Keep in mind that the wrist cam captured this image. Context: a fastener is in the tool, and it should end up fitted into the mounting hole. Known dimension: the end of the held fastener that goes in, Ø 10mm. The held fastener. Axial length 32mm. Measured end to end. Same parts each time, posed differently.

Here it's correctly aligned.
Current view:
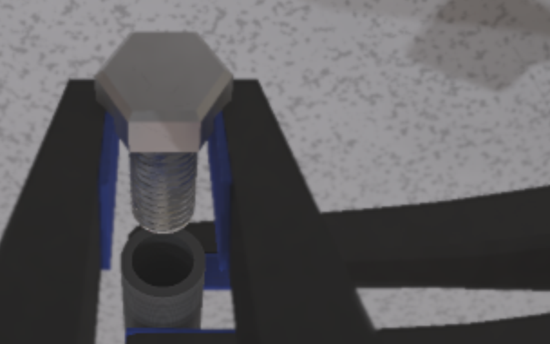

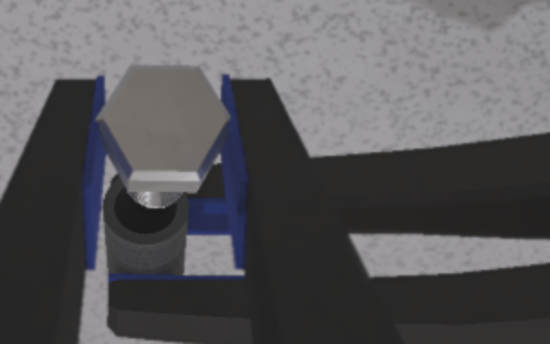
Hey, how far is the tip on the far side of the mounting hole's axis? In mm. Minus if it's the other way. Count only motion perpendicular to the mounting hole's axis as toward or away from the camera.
0.4
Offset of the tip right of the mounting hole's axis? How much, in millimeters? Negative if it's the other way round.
1.5
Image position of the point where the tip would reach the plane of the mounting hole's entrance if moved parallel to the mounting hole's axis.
[155, 204]
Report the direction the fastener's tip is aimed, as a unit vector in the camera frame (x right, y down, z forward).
[-0.04, 0.42, 0.91]

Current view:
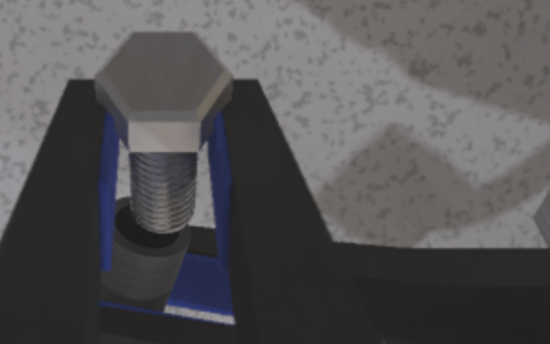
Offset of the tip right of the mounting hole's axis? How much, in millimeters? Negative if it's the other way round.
1.5
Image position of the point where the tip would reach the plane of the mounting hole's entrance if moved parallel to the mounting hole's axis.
[156, 228]
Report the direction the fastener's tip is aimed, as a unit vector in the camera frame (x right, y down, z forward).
[0.00, 0.72, 0.69]

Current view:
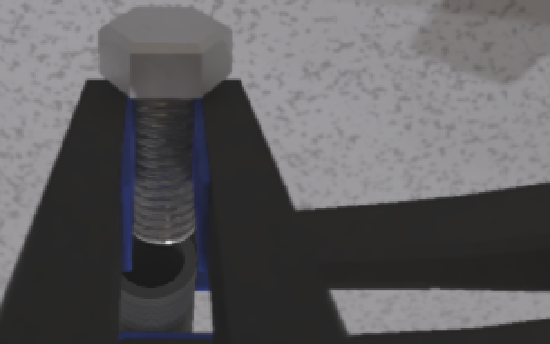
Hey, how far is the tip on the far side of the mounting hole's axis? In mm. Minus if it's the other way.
-0.1
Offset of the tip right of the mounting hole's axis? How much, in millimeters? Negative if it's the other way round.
1.8
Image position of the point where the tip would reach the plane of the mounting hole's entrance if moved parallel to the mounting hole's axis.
[162, 259]
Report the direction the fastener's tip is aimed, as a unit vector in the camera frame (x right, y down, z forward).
[-0.01, 0.95, 0.32]

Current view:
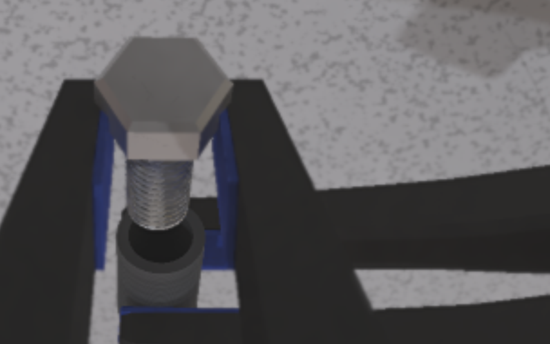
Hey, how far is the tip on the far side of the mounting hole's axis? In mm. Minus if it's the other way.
1.4
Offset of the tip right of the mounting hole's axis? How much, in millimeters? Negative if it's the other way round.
-0.8
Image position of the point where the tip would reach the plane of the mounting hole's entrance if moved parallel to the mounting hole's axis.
[156, 227]
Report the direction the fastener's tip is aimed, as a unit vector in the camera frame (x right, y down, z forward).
[-0.02, 0.68, 0.74]

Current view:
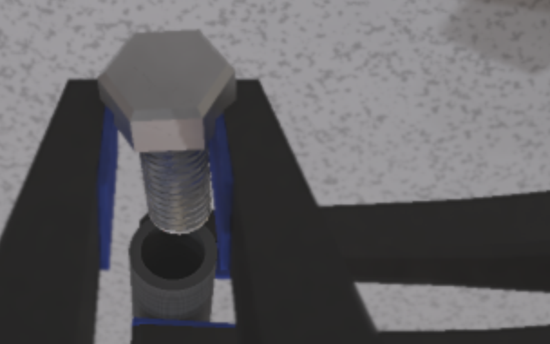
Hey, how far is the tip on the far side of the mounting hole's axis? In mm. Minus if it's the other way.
2.0
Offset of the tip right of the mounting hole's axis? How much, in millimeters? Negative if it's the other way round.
0.9
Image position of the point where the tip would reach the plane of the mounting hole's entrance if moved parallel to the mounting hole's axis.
[178, 240]
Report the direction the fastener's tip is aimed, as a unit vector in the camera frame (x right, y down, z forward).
[0.08, 0.73, 0.68]

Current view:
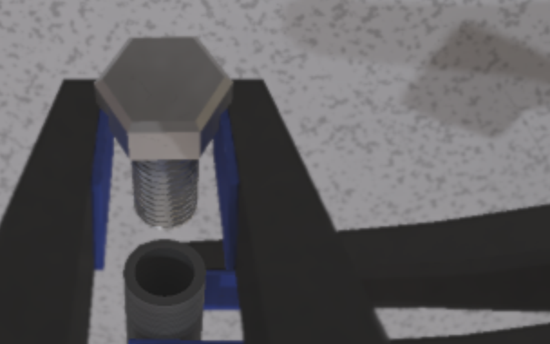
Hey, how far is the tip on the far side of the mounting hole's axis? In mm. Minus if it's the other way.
-2.2
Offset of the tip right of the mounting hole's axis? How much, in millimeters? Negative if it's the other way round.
0.1
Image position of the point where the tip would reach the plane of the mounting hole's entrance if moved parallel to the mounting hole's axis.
[165, 282]
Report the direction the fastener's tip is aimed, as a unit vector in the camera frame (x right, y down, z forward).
[0.02, 0.68, 0.74]

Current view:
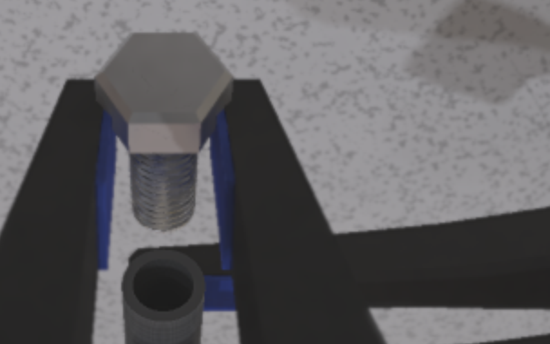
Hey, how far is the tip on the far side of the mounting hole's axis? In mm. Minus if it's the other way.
2.0
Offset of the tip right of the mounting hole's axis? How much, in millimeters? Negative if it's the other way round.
-0.1
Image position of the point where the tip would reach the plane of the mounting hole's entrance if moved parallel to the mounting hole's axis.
[163, 274]
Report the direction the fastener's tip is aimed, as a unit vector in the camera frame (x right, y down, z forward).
[0.01, 0.72, 0.70]
